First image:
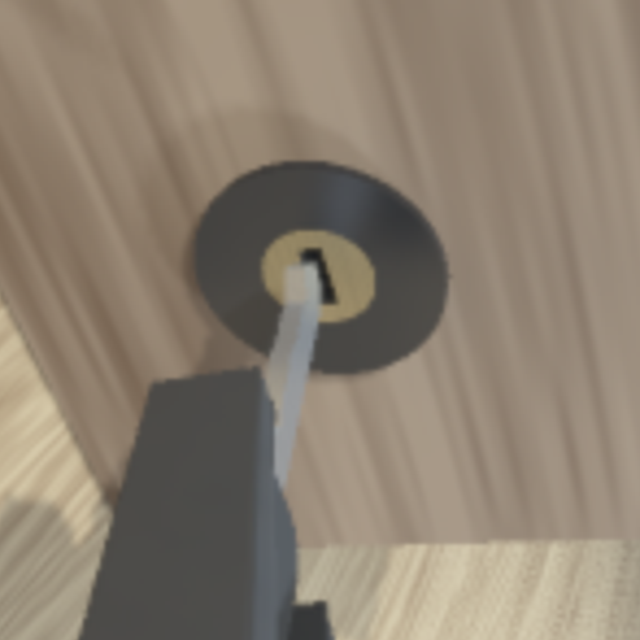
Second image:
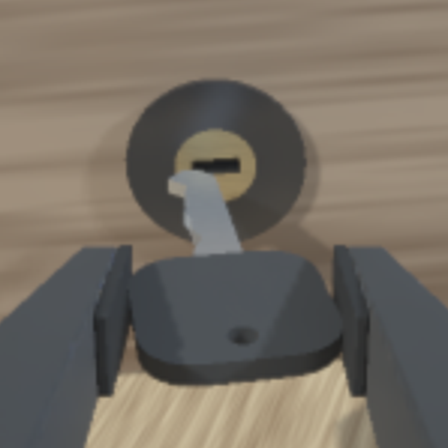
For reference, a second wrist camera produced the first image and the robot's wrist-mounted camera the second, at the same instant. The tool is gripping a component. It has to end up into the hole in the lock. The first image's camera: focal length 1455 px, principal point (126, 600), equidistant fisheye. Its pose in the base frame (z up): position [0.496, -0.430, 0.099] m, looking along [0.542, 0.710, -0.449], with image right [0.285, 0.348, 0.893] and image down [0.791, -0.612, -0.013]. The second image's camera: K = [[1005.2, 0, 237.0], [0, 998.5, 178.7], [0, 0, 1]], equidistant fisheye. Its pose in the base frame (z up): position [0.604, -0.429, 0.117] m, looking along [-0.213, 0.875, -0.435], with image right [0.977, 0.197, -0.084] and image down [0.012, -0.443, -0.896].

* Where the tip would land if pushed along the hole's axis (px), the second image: (190, 164)
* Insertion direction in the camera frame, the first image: [0.29, -0.76, 0.59]
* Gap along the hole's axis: 4.5 mm
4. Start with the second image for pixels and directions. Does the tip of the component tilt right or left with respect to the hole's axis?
Left
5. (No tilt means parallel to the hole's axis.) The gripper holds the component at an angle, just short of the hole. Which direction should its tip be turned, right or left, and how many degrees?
Right, 10 degrees
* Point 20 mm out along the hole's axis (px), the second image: (213, 222)
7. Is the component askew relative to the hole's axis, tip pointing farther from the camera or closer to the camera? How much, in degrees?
Farther, 1°
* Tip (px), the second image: (189, 176)
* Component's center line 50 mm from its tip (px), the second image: (242, 345)
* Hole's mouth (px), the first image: (318, 276)
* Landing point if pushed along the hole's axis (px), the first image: (314, 247)
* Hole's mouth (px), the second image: (215, 166)
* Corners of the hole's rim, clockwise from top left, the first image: (296, 249), (321, 247), (339, 303), (316, 305)
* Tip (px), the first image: (306, 270)
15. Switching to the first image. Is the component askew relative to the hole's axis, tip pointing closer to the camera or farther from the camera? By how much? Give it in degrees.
Closer, 9°
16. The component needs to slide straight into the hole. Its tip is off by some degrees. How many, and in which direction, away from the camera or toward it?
9 degrees, toward the camera.
